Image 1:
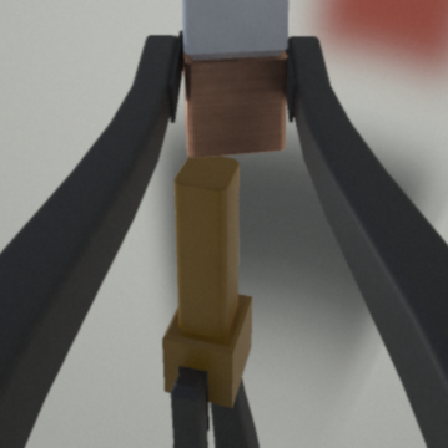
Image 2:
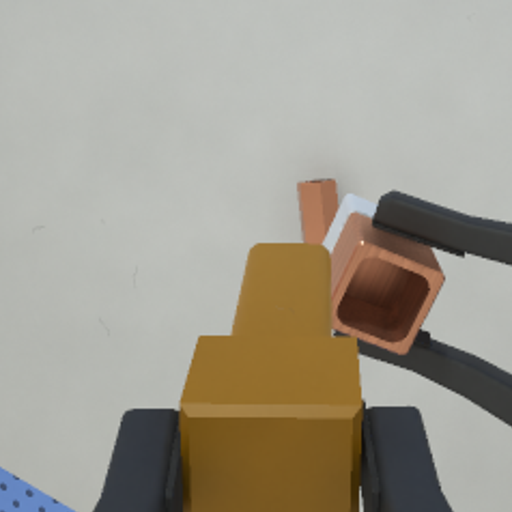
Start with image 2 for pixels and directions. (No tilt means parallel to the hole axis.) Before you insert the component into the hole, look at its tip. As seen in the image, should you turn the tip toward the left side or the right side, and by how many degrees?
The left side, 3 degrees
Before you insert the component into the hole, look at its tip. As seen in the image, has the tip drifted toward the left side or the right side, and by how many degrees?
The right side, 3 degrees
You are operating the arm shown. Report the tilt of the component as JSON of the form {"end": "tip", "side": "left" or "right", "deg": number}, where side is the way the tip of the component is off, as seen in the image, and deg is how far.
{"end": "tip", "side": "right", "deg": 3}
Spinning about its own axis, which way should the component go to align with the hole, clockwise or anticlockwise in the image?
It should go clockwise.
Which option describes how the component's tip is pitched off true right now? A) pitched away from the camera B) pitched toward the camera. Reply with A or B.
A
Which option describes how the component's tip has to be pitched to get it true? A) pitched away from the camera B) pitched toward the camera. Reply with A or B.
B
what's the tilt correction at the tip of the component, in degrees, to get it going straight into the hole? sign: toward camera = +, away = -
+2°
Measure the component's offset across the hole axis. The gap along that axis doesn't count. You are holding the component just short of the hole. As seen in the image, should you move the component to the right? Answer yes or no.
Yes
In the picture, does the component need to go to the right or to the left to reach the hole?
It needs to go to the right.
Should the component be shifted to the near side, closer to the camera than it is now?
No
